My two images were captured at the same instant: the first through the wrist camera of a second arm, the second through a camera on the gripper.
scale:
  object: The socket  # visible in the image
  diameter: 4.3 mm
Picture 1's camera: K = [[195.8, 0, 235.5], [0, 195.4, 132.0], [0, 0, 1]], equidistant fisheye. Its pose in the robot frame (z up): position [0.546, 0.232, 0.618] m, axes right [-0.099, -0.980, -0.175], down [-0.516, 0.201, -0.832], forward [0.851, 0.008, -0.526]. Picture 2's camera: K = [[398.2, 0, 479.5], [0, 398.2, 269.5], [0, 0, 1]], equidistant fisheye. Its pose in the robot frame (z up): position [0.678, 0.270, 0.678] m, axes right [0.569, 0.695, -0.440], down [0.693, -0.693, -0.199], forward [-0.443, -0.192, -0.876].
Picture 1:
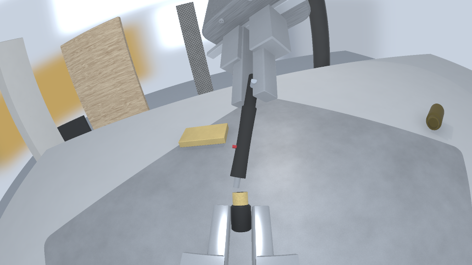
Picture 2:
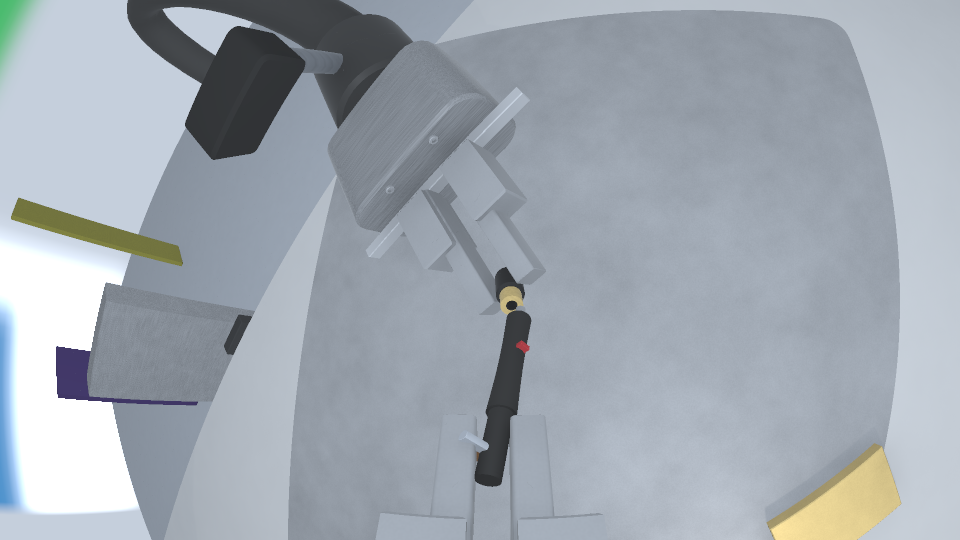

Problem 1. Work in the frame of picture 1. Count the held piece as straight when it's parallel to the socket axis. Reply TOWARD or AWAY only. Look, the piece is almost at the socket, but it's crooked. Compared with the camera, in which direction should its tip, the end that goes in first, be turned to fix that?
TOWARD

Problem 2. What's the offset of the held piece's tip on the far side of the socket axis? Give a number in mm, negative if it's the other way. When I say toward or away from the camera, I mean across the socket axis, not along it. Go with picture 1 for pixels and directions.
2.5

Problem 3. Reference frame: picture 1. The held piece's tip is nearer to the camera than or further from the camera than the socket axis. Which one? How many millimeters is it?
2.5 mm further

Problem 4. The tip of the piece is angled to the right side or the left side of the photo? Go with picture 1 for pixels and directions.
It is angled to the left side.

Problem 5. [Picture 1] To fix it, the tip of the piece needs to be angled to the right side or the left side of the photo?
It needs to be angled to the right side.

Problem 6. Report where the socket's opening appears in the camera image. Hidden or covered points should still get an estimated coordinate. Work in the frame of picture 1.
(239, 192)

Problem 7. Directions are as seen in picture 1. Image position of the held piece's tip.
(236, 187)

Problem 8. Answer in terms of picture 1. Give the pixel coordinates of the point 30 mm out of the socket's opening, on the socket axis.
(237, 143)

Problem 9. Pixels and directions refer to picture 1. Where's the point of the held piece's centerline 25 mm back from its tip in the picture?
(242, 148)

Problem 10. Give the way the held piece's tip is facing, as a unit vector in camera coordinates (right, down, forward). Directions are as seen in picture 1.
[-0.17, 0.97, -0.17]

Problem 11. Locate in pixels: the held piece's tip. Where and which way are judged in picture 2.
(520, 309)

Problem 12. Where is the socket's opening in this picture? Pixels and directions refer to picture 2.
(511, 305)

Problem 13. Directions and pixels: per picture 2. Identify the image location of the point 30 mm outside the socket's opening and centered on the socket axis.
(517, 351)

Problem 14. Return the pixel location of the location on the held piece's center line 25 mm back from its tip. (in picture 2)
(512, 353)

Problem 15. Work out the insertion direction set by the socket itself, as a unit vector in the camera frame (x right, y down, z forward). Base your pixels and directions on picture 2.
[0.00, -0.46, 0.89]

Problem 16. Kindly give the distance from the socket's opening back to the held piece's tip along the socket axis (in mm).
2.9

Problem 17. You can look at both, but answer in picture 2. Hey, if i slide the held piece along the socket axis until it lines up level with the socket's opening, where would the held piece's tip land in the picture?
(520, 305)

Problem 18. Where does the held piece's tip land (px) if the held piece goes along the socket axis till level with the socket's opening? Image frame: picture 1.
(236, 192)

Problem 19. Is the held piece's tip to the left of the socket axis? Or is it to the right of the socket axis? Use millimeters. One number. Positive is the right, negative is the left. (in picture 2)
3.4

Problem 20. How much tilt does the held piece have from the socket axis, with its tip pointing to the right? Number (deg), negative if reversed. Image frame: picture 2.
12

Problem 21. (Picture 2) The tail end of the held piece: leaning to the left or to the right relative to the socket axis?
Left
